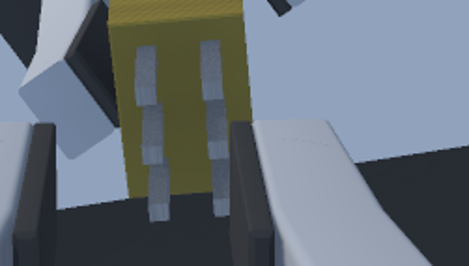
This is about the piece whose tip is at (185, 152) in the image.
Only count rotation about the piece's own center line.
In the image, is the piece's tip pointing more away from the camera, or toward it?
Toward
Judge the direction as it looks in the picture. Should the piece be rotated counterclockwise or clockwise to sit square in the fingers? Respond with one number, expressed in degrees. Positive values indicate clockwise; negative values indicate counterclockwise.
-31
